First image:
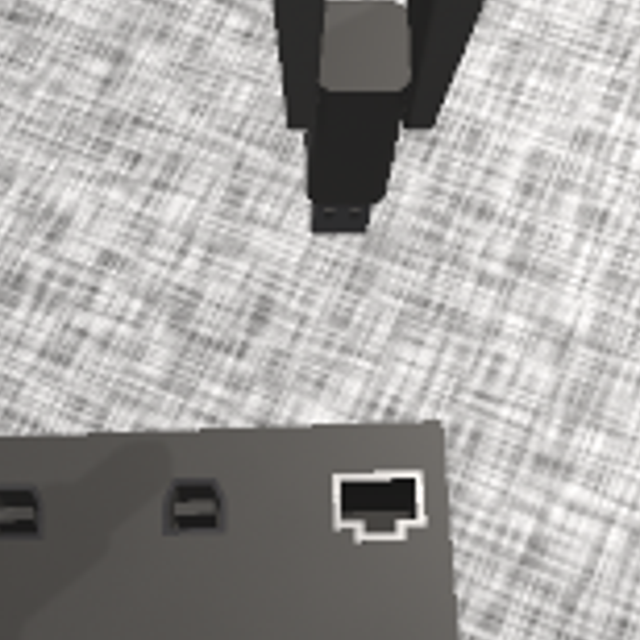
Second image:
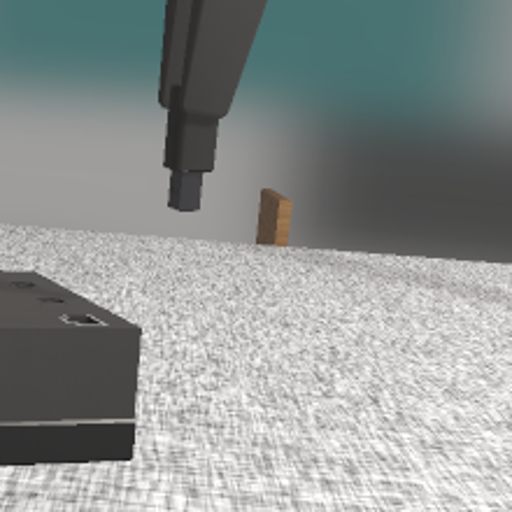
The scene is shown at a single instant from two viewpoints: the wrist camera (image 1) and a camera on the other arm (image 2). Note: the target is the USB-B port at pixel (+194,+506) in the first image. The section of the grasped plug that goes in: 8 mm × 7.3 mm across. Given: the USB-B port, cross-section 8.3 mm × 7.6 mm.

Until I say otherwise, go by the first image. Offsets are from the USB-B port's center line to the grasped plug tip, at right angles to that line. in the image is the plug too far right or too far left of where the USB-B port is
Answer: too far right
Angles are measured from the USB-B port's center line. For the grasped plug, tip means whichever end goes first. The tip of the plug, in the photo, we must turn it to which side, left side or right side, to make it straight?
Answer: right
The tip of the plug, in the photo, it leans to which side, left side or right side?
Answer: left
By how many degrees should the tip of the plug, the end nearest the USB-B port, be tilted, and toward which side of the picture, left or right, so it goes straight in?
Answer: 3° to the right
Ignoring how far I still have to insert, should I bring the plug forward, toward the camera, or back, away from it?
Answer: I should bring it forward.
